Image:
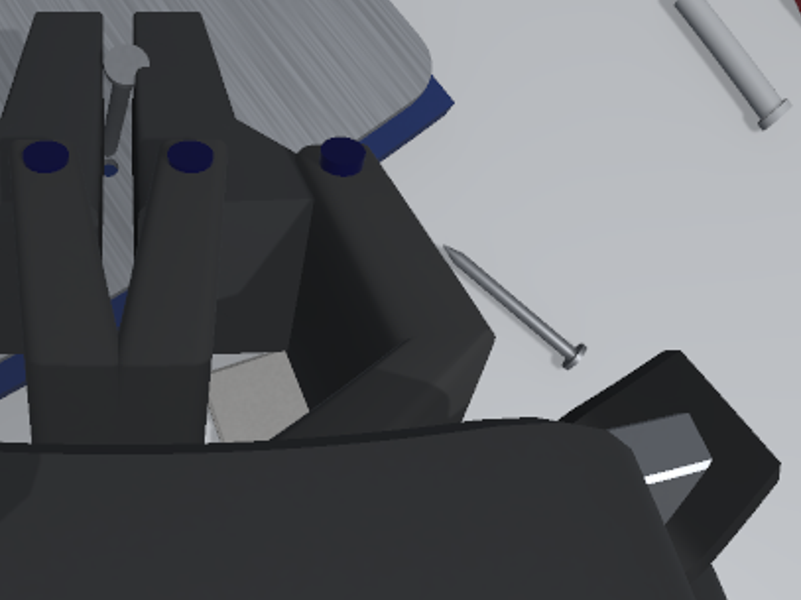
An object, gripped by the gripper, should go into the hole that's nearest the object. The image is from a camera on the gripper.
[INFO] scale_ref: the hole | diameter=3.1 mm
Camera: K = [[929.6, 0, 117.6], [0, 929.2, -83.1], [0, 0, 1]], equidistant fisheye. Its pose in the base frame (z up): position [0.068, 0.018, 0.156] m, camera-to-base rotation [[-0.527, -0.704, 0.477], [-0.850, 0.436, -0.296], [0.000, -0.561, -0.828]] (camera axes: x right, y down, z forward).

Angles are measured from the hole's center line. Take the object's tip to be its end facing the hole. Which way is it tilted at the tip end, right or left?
left
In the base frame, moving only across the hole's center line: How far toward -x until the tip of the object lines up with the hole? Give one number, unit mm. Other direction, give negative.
-1
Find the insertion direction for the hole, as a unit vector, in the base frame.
[0.00, 0.00, -1.00]
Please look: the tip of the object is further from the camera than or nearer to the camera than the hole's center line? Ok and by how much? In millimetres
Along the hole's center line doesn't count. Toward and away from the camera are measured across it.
Nearer, 1 mm
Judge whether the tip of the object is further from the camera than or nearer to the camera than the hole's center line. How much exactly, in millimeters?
Nearer, 1 mm
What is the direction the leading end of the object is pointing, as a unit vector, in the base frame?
[0.04, 0.07, -1.00]
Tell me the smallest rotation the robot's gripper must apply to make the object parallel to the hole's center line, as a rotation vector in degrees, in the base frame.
[-4, 2, 0]
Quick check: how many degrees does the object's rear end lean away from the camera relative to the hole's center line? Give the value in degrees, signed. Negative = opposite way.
0
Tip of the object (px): (107, 156)
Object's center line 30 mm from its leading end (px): (125, 72)
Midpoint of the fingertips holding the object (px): (118, 86)
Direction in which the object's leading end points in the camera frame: [-0.08, 0.56, 0.82]
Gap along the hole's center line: 8 mm
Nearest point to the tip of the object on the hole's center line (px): (108, 150)
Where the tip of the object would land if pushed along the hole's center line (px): (107, 172)
